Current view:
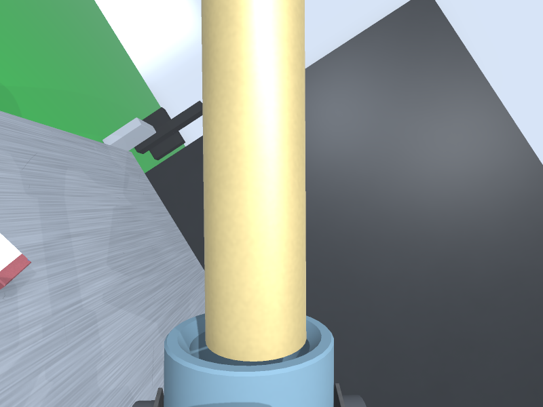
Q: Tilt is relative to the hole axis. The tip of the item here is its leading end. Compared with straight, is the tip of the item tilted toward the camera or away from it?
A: The tip is tilted 2° away from the camera.

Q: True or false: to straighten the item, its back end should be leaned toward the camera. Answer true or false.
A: false

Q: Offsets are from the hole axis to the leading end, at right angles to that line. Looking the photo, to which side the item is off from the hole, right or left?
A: Right

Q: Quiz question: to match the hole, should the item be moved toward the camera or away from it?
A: Away from it

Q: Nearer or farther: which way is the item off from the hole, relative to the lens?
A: Nearer
